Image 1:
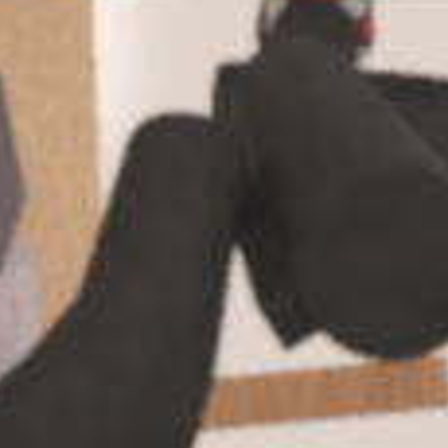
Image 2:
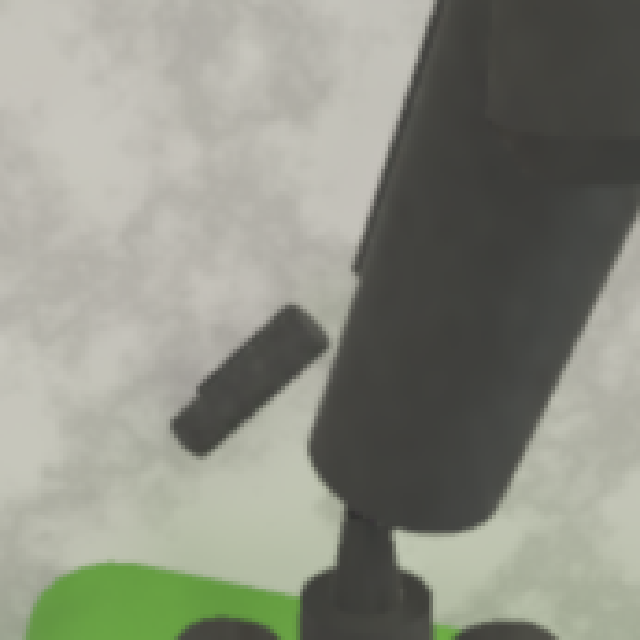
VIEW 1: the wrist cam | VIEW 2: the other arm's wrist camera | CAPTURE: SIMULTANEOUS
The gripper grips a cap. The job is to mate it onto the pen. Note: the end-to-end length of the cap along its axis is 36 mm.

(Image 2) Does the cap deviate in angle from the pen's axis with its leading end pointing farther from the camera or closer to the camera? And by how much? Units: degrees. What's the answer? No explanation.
Farther, 11.4°

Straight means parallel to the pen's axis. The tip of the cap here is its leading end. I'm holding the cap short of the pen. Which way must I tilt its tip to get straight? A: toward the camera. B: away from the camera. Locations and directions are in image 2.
A

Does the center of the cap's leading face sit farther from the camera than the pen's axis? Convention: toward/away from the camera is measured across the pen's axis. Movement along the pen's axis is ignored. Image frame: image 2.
Yes

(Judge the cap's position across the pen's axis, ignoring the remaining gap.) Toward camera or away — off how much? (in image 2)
1 mm away from the camera.
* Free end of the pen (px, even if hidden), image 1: (307, 113)
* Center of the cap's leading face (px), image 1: (295, 103)
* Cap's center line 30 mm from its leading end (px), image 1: (375, 228)
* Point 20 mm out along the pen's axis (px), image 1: (295, 260)
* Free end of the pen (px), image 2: (366, 509)
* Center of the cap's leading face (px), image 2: (403, 470)
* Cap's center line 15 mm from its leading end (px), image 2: (502, 219)
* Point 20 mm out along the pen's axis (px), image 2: (369, 122)
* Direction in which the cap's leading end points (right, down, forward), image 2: [-0.23, 0.70, 0.67]
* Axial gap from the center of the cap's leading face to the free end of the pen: 0.2 cm
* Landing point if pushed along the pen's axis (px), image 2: (403, 500)
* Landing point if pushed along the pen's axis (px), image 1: (296, 91)

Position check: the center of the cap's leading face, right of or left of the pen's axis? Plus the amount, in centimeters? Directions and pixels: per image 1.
Left, 0.1 cm
